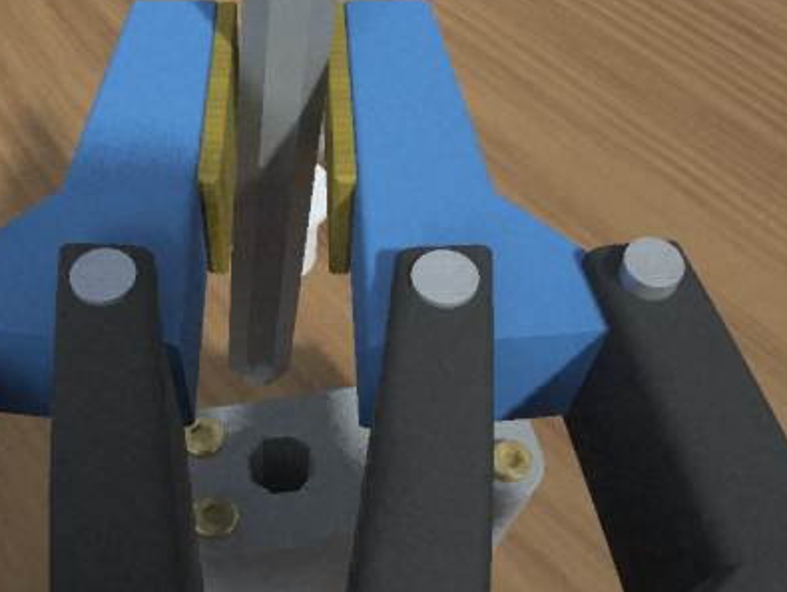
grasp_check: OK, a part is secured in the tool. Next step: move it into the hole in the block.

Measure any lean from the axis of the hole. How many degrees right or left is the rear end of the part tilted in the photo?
3° right.

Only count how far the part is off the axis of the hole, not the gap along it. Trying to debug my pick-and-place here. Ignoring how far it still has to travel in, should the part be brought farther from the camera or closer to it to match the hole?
Closer

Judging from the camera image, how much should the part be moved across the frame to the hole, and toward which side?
3.0 mm toward the right

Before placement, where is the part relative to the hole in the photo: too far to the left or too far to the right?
It's too far to the left.
